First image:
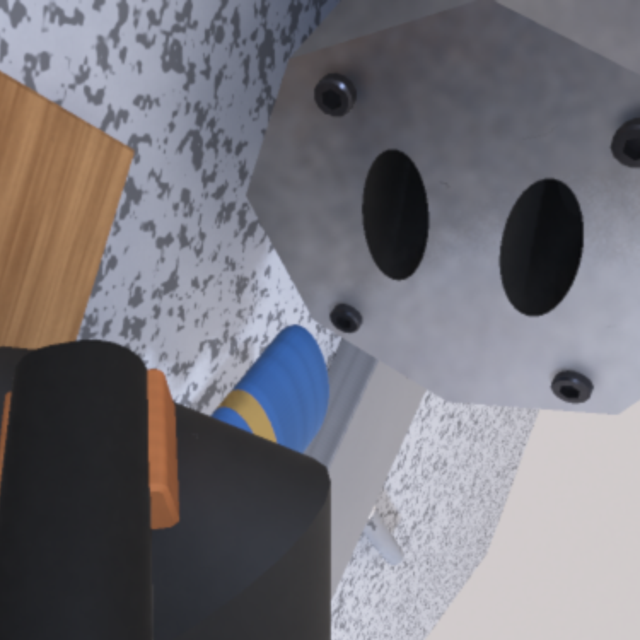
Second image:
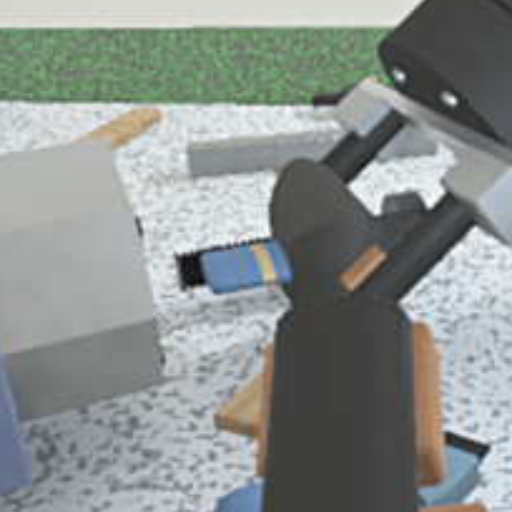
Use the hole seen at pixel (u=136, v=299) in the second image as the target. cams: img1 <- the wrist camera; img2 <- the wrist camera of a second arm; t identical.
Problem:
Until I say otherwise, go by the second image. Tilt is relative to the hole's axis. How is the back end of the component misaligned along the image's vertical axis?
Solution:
Tilted down
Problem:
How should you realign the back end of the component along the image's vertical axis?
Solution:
Tilt it up
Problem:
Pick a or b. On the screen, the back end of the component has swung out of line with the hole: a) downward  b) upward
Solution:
a
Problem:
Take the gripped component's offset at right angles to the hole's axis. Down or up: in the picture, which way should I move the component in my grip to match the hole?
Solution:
down
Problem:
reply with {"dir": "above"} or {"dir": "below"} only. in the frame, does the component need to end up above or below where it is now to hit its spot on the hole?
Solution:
{"dir": "below"}
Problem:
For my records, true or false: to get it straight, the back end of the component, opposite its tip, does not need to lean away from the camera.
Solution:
False
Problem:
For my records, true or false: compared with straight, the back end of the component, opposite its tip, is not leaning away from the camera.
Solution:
True
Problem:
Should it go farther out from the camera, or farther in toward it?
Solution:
Farther in toward the camera, 14 mm.
